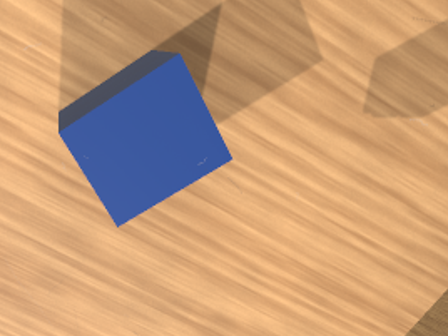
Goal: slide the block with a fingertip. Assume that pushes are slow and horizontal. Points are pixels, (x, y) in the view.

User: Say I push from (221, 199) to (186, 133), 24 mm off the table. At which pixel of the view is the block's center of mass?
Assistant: (135, 132)

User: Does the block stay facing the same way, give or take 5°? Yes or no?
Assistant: No
